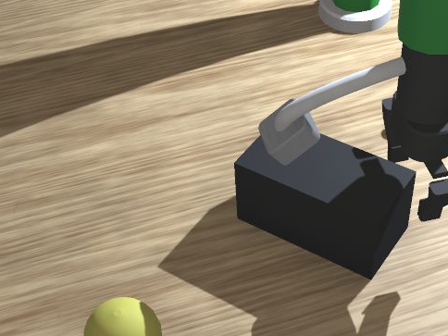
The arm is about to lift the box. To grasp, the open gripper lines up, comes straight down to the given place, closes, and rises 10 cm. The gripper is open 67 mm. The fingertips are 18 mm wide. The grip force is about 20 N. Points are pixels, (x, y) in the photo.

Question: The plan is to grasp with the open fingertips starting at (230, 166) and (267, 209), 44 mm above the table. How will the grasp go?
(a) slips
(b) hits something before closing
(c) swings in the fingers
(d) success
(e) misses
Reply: a
